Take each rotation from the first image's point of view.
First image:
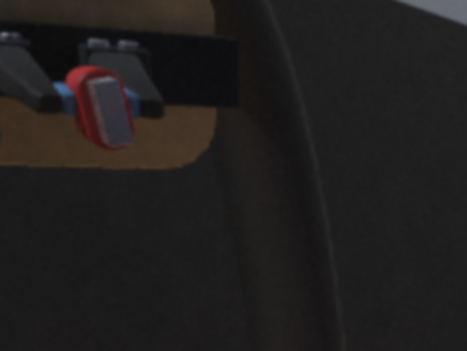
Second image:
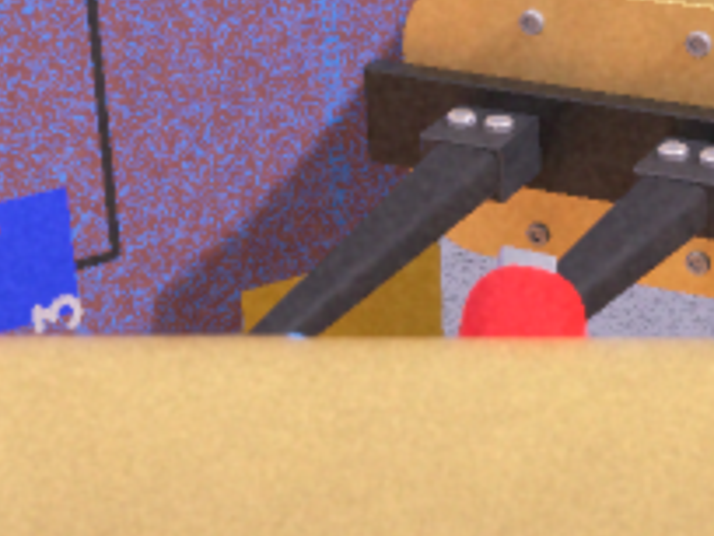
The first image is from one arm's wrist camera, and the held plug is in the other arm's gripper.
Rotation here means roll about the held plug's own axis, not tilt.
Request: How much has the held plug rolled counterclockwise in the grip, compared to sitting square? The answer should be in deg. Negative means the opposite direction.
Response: 12

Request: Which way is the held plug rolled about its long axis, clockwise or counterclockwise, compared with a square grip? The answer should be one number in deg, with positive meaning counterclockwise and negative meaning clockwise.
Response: 12
